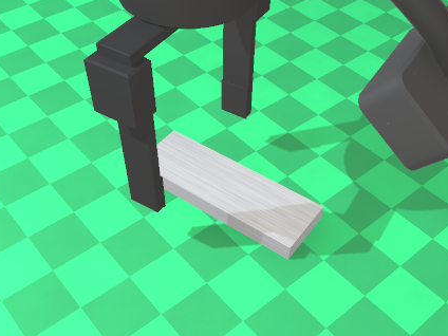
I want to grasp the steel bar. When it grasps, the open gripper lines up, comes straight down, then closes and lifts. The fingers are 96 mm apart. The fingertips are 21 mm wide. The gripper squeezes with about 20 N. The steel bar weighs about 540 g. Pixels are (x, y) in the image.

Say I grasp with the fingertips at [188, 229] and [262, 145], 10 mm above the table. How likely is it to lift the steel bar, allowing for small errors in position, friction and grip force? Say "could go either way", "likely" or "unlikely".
could go either way
